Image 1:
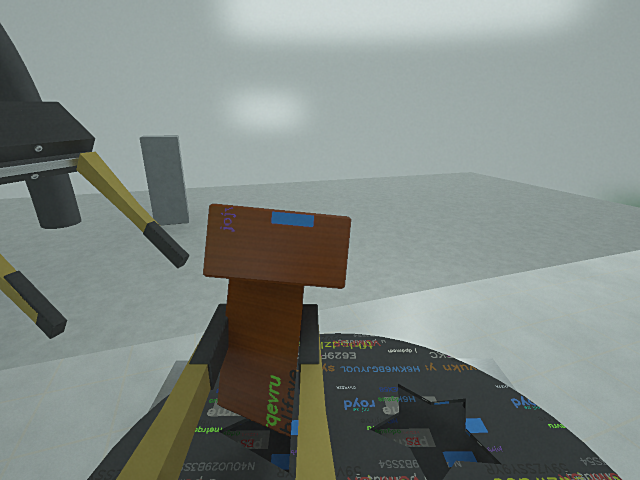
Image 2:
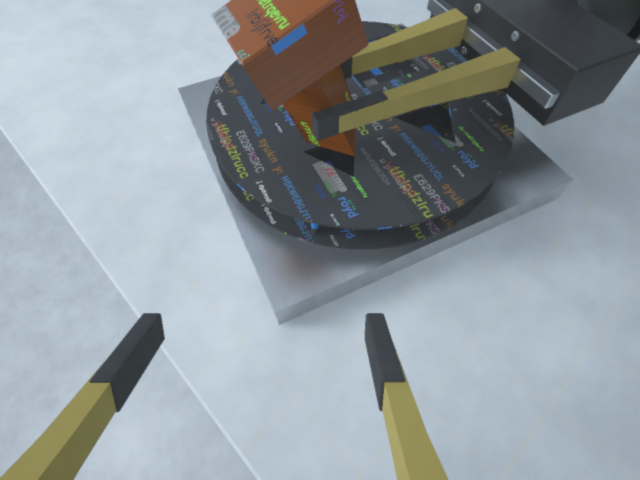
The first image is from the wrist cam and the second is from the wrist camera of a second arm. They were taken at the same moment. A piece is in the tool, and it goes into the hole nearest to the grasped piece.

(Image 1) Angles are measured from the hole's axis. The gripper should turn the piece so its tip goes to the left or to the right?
So the tip goes to the right.
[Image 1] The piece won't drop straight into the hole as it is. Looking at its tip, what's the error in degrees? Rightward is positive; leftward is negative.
-9°
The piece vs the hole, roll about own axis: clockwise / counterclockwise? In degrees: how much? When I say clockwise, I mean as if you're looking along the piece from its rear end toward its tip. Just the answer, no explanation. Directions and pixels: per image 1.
0°
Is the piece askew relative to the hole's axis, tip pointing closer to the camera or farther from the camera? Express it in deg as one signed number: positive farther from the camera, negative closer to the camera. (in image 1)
-19
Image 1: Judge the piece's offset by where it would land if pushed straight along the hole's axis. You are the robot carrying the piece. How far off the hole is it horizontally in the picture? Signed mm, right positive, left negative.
+1 mm
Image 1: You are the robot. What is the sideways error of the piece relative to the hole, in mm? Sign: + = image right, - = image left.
+1 mm
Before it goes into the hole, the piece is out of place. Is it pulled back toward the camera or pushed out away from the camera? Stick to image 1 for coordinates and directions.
Pulled back
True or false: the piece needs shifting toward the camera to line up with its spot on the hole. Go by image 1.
False
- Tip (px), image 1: [267, 411]
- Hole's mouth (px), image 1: [266, 430]
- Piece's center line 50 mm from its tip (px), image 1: [277, 302]
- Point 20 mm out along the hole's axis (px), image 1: [264, 398]
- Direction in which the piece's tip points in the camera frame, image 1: [-0.09, 1.00, 0.01]
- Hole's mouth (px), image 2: [337, 153]
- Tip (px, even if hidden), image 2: [339, 136]
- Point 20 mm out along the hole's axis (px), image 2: [338, 130]
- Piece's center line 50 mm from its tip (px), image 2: [308, 74]
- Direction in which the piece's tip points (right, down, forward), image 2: [0.36, 0.44, 0.82]
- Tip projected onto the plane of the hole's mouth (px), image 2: [338, 151]
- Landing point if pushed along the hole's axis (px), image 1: [268, 432]
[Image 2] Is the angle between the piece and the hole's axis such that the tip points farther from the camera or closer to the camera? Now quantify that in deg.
Farther, 5°
